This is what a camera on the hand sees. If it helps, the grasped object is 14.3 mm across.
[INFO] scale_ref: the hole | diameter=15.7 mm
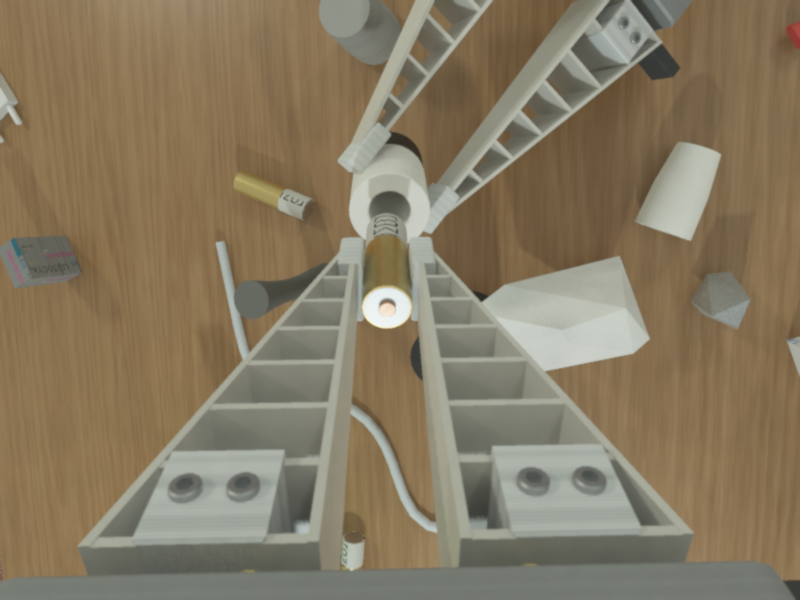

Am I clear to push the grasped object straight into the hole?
No. Shift the grasped object 1.3 mm right and 2.4 mm closer to the camera. Then push it straight in.
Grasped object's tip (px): (386, 231)
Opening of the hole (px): (389, 211)
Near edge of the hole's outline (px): (389, 191)
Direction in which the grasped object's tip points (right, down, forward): [-0.03, -0.52, 0.86]
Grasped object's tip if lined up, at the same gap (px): (390, 225)
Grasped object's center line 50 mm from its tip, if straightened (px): (387, 309)
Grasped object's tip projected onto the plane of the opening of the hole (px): (386, 217)
